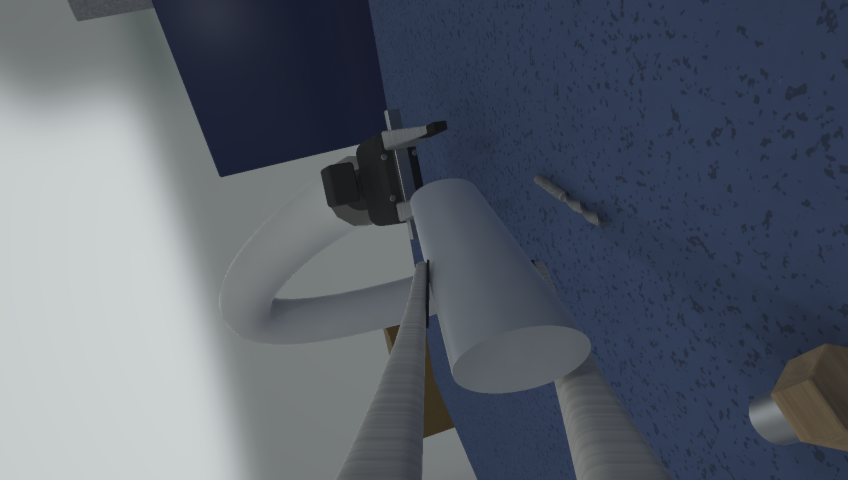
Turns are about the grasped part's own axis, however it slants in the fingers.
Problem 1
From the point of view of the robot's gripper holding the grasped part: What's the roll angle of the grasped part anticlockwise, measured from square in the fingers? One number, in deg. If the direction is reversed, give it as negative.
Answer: 10
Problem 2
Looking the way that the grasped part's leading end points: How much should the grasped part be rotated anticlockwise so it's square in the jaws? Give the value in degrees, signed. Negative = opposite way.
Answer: -10
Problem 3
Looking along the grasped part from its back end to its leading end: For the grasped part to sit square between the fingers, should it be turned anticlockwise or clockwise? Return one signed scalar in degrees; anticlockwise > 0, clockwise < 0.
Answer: -10
